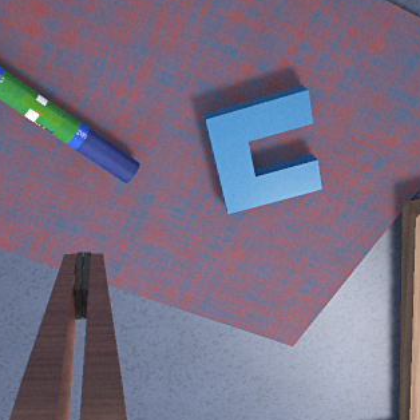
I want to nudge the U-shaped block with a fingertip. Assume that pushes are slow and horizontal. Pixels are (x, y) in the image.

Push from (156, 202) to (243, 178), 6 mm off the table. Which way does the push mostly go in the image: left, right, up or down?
right

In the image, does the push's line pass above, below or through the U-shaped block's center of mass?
Below it

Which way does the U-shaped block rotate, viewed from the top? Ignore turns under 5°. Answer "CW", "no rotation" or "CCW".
CCW
